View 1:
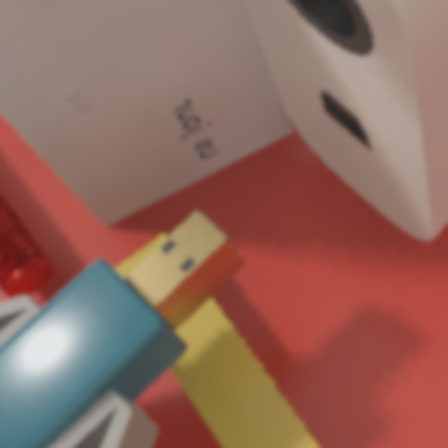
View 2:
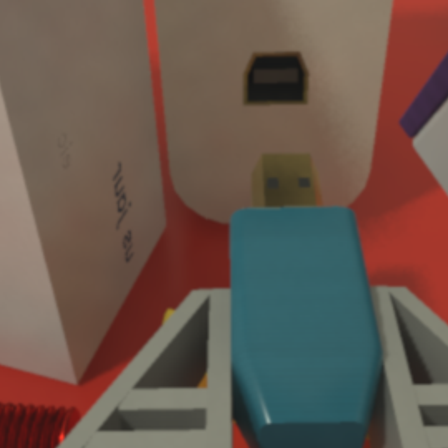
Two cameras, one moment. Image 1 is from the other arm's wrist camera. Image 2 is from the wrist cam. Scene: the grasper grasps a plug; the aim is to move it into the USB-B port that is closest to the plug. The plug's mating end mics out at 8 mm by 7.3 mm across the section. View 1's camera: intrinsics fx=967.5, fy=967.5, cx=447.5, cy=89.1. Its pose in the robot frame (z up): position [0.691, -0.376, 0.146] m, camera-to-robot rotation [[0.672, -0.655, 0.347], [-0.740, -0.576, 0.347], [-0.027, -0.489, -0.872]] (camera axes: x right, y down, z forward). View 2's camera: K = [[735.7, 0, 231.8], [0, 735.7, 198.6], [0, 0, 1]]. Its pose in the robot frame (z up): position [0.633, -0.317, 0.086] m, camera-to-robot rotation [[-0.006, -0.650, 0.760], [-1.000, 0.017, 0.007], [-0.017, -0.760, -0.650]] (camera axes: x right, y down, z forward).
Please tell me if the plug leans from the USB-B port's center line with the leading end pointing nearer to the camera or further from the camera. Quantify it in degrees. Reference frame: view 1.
0 degrees
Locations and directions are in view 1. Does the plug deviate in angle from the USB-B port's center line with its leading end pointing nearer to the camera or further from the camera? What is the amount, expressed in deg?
0 degrees
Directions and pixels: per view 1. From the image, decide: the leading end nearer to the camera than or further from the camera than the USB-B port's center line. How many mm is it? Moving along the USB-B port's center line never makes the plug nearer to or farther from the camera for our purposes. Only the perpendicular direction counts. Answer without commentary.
0.0 mm
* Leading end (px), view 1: [219, 233]
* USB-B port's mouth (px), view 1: [344, 117]
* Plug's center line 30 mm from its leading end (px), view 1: [26, 414]
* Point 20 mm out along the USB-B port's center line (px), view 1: [234, 220]
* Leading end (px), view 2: [284, 176]
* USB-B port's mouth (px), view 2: [275, 78]
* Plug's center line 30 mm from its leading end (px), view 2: [304, 385]
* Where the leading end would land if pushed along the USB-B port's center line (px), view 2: [275, 78]
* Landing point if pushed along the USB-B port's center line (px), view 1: [344, 117]
